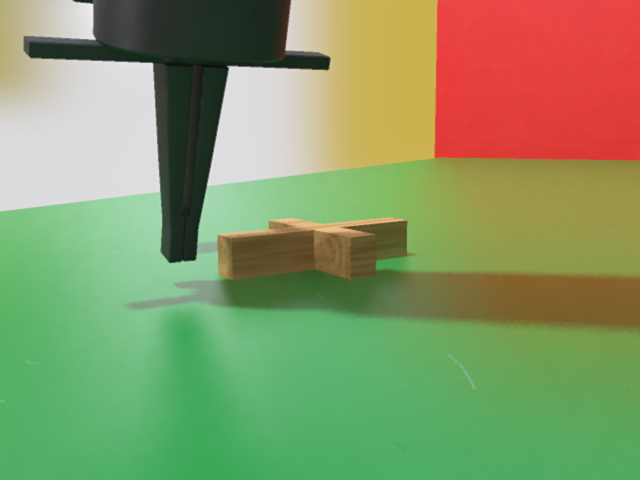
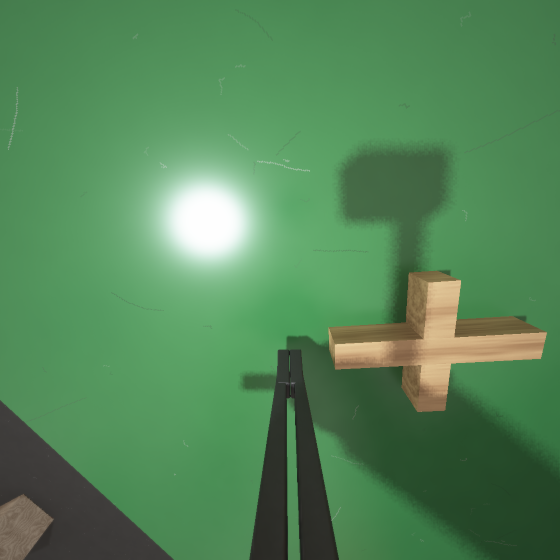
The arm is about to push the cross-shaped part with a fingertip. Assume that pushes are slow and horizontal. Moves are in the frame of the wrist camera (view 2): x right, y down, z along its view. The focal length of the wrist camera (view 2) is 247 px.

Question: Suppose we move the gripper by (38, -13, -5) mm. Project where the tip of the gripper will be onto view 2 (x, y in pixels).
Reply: (359, 334)

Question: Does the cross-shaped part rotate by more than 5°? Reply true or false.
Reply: true

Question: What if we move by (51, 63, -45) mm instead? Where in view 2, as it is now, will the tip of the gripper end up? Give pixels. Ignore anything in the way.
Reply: (427, 559)

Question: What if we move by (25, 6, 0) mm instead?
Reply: (334, 366)
